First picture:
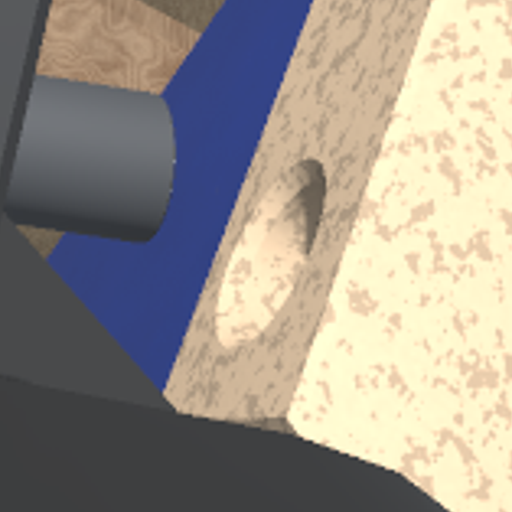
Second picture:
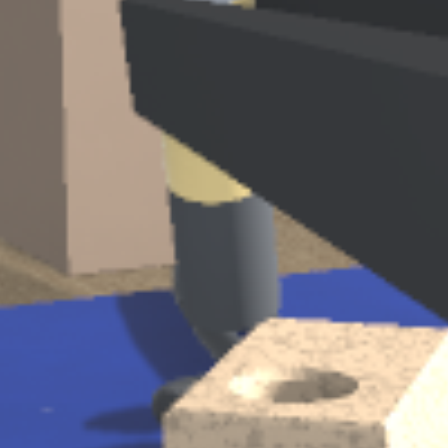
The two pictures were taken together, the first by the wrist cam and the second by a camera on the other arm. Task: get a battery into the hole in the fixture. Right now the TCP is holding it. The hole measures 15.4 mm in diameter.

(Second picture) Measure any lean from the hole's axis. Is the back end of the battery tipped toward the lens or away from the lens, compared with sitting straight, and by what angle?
Toward the lens, 20°
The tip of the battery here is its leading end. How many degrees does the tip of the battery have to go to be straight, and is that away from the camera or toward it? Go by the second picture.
20°, toward the camera
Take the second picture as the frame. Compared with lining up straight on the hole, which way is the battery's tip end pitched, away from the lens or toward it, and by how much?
Away from the lens, 20°
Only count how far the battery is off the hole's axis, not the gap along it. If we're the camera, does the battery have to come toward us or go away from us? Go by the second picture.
toward us
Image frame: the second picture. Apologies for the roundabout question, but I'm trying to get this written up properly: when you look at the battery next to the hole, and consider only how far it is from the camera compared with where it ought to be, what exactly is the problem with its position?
It's too far from the camera
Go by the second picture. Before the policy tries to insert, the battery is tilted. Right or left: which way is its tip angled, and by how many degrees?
Right, 4 degrees
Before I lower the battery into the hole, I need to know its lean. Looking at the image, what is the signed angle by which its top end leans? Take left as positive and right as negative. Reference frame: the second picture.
4°
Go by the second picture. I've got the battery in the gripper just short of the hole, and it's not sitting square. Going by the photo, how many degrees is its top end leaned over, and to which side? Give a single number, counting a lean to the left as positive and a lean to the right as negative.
4°
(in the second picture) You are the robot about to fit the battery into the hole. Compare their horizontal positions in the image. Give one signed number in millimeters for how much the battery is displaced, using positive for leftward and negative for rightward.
+9.0 mm
